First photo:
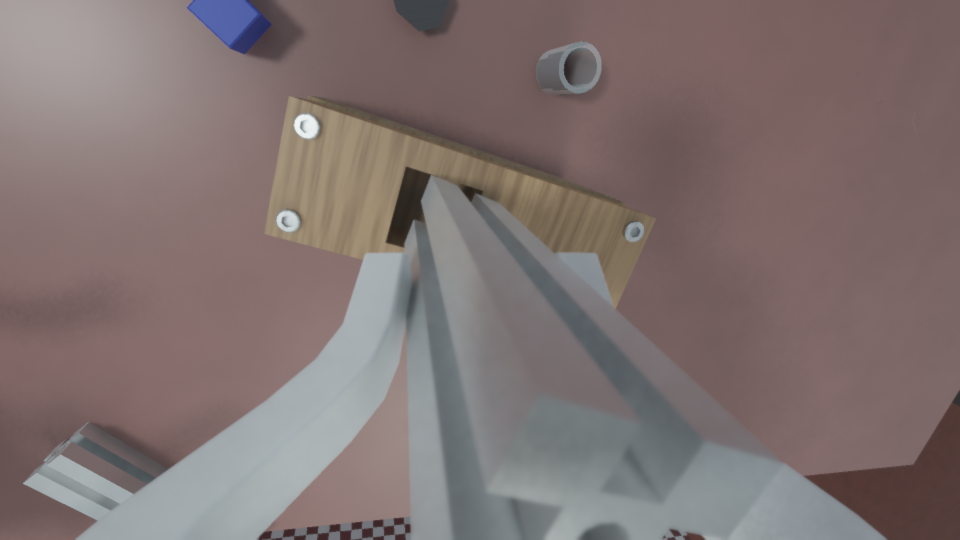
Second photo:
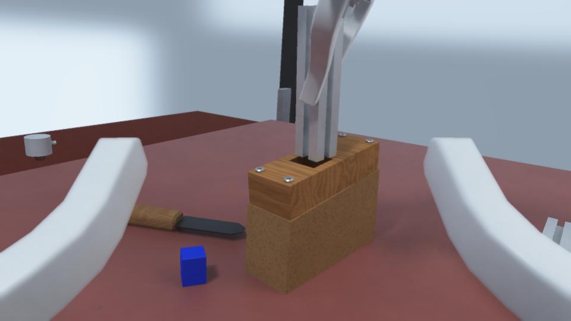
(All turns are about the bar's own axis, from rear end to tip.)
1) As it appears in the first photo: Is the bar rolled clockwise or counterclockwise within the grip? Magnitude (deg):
Clockwise, 24 deg

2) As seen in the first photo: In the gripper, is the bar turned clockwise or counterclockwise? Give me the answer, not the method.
Clockwise
